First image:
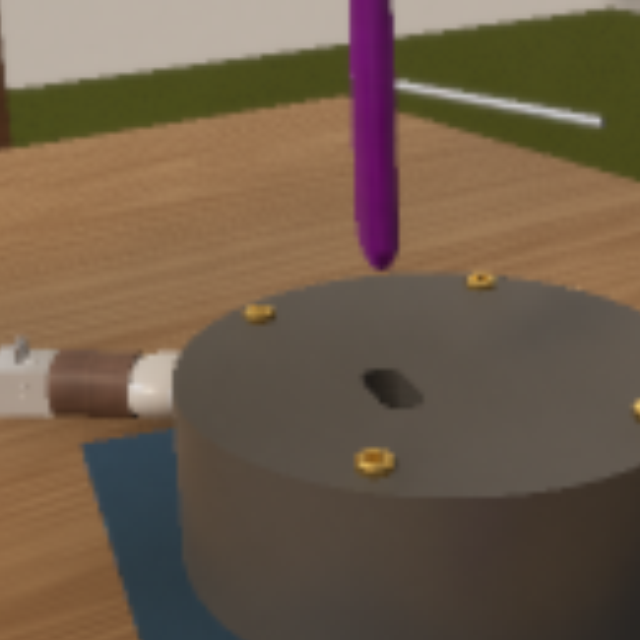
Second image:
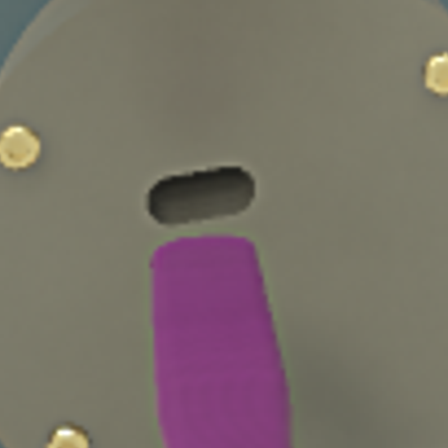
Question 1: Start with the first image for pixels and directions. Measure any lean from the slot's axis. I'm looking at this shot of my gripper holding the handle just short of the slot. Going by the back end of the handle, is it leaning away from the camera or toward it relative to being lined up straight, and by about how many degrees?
Away from the camera, 2°
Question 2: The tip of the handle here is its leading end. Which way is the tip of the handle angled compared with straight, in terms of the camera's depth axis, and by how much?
Toward the camera, 2°
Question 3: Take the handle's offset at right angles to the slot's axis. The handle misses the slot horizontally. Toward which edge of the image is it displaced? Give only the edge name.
left
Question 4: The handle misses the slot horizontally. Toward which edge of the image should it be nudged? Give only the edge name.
right
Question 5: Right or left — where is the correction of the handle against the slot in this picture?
Right
